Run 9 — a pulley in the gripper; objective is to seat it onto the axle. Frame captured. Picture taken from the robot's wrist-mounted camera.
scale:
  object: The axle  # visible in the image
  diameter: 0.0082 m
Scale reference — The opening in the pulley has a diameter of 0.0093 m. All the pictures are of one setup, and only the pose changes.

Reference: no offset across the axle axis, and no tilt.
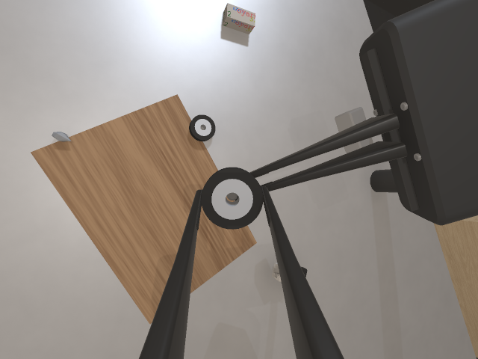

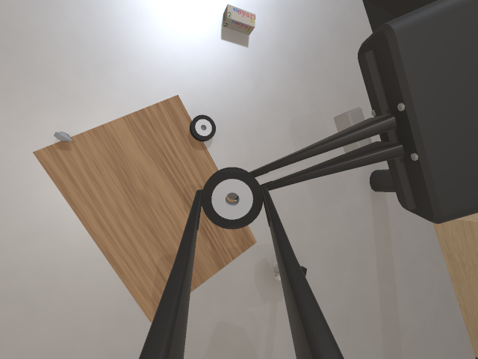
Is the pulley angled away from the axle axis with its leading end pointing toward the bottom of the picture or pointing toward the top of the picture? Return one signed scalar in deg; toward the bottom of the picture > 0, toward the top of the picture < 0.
0

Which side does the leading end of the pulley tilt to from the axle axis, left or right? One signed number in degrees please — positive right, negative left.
0

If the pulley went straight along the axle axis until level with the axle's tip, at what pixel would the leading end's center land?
(232, 194)

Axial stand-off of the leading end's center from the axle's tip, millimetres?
Hard to tell when looking along the axis: probably 0 to 13 mm. A look from the side would help.

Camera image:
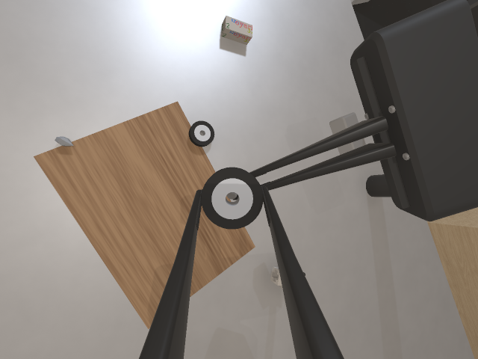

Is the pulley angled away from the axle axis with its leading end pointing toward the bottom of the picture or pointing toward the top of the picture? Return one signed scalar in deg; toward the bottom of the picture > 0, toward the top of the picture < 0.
0

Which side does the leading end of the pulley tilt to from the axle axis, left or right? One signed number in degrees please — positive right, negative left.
0

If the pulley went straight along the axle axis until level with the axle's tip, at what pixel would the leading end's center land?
(231, 194)

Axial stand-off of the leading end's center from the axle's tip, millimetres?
Hard to tell when looking along the axis: probably 0 to 18 mm. A look from the side would help.

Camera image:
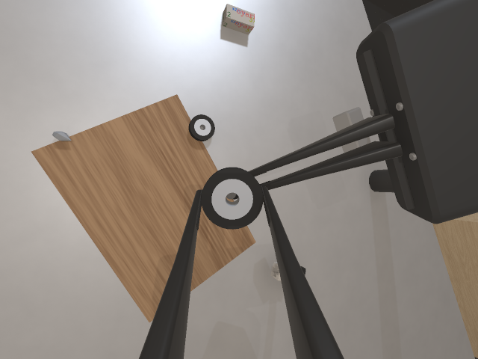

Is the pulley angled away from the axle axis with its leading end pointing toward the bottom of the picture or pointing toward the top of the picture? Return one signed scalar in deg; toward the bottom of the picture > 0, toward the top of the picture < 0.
0

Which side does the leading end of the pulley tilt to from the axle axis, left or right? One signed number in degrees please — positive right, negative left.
0

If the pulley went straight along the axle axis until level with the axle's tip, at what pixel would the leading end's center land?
(232, 194)

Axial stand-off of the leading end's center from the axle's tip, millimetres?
Hard to tell when looking along the axis: probably 0 to 12 mm. A look from the side would help.

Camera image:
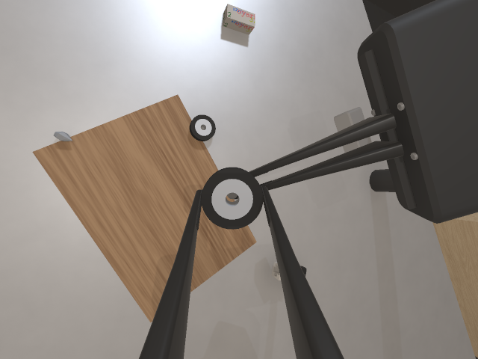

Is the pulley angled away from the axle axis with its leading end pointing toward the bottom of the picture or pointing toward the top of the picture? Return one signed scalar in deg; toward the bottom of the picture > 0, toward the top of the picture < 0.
0

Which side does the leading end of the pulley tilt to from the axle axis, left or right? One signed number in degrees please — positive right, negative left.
0

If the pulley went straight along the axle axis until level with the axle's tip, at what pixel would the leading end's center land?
(232, 194)

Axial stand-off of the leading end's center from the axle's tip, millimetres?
Hard to tell when looking along the axis: probably 0 to 13 mm. A look from the side would help.

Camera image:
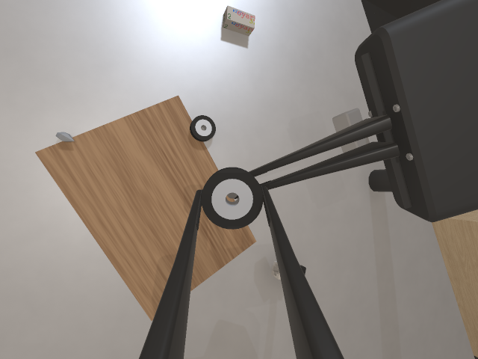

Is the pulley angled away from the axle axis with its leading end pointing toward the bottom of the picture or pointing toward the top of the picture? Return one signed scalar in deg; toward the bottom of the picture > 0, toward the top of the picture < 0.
0

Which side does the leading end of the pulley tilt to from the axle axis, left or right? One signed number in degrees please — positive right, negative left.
0

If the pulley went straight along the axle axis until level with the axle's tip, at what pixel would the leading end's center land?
(232, 193)

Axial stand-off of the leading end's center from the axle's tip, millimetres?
Hard to tell when looking along the axis: probably 0 to 17 mm. A look from the side would help.

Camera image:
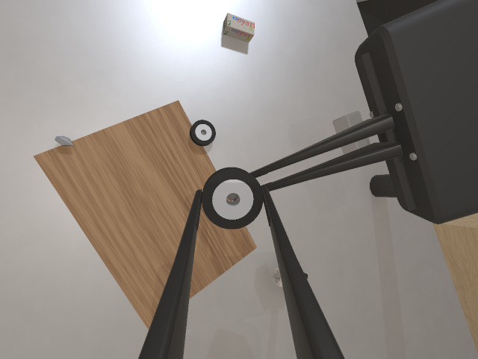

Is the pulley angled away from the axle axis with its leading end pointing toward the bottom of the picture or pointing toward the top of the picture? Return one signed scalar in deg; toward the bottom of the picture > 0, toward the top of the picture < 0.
-3

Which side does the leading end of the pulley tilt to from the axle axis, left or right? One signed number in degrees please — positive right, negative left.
-5

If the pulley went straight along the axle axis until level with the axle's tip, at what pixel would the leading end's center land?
(231, 194)

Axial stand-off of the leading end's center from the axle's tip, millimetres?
Hard to tell when looking along the axis: probably 0 to 12 mm. A look from the side would help.

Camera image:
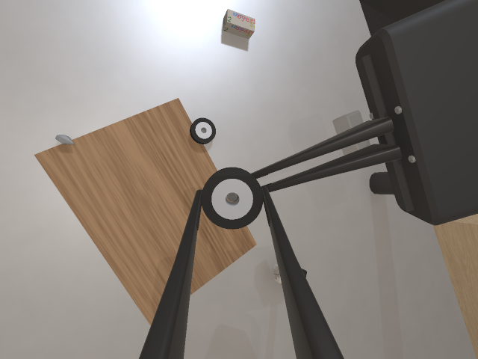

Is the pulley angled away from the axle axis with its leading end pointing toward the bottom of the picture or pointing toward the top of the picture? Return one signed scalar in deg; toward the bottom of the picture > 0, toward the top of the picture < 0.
0

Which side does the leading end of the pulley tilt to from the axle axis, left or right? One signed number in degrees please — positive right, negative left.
0

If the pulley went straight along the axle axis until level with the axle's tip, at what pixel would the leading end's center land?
(232, 194)

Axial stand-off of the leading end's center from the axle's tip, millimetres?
Hard to tell when looking along the axis: probably 0 to 14 mm. A look from the side would help.
